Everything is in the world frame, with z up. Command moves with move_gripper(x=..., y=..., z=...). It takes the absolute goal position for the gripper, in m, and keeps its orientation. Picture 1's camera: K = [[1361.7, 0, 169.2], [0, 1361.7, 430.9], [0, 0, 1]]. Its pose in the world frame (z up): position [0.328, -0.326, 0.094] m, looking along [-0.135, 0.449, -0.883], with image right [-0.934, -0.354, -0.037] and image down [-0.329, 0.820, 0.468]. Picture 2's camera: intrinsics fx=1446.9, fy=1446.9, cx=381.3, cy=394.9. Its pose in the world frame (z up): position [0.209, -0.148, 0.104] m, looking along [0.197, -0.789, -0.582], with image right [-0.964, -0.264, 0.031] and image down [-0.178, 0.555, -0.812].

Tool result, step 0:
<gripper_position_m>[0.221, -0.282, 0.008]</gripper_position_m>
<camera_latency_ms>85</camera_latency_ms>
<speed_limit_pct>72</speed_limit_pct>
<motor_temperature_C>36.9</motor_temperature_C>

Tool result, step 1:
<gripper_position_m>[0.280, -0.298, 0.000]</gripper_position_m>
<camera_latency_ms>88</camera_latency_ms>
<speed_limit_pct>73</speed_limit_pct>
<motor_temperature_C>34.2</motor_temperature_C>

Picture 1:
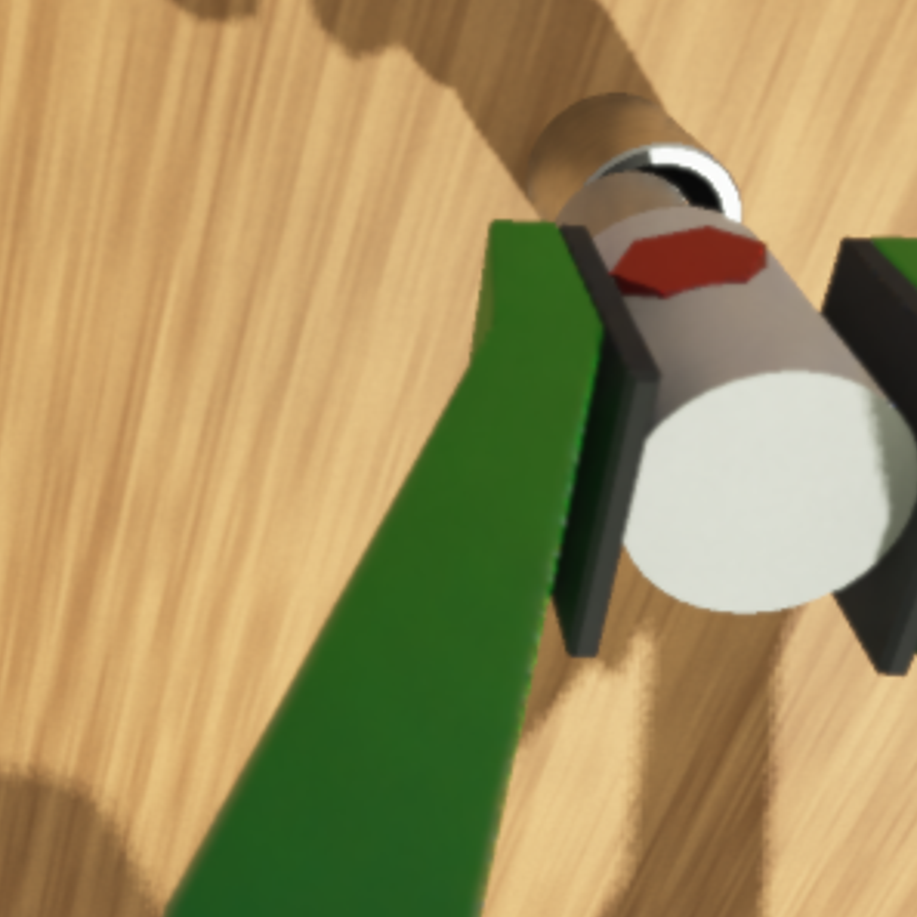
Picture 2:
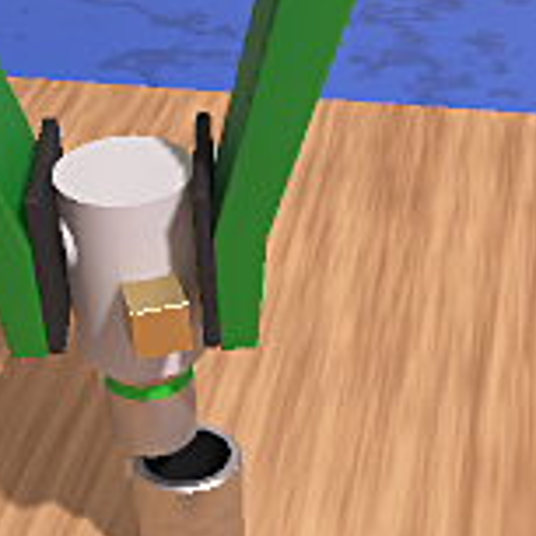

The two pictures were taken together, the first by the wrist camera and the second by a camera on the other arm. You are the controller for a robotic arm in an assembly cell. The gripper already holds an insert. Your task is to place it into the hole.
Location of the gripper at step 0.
[0.221, -0.282, 0.008]
